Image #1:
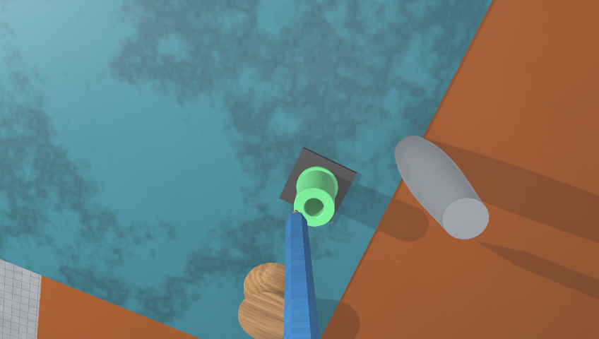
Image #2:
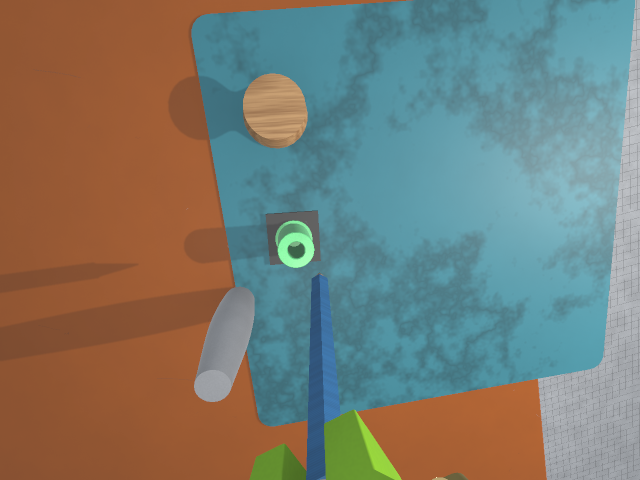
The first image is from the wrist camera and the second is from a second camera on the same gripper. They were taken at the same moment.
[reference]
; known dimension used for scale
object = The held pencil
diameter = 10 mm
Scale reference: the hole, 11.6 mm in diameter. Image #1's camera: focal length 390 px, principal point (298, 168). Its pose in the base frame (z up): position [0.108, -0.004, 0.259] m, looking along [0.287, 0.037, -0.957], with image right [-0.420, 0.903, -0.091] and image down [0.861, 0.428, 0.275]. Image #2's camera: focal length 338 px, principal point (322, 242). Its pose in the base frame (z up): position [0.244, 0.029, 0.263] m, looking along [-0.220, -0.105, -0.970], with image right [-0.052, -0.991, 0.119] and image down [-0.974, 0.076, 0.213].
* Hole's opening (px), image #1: (314, 207)
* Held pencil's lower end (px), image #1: (295, 210)
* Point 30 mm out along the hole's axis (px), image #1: (311, 229)
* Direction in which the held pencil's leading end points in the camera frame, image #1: [-0.02, -0.27, 0.96]
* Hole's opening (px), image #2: (296, 250)
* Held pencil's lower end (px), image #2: (319, 273)
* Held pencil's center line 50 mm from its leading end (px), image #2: (320, 314)
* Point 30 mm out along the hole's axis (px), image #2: (298, 262)
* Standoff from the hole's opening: 32.5 mm
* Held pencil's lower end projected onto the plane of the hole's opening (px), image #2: (314, 258)
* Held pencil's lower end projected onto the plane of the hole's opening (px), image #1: (301, 189)
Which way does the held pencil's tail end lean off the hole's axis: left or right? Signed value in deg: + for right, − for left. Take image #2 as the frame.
-5.6
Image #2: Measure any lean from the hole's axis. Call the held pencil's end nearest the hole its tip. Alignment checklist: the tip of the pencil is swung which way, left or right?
right
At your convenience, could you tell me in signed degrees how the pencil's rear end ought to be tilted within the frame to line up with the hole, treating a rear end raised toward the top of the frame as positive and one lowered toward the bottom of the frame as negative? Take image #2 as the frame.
+3.3°
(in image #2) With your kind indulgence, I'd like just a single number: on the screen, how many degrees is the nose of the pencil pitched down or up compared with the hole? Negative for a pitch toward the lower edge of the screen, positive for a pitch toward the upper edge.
+3.3°
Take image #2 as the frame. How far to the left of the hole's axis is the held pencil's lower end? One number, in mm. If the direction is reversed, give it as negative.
-12.0
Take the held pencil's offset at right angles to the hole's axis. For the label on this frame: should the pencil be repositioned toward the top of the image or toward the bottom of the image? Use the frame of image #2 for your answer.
Top
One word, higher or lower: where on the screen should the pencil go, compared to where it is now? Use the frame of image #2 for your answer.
higher
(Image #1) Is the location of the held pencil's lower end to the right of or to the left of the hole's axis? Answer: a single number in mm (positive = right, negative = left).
-9.5
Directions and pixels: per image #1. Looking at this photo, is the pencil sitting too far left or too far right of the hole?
It's sitting too far left.
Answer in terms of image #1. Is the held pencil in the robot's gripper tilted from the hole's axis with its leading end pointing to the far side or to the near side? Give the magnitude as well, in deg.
Far side, 1.4 deg
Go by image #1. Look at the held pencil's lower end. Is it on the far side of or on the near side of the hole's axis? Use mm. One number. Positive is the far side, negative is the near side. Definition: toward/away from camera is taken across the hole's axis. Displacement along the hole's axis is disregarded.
-9.7
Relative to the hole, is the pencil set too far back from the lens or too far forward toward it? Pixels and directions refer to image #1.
Too far forward toward the lens, 9.7 mm.
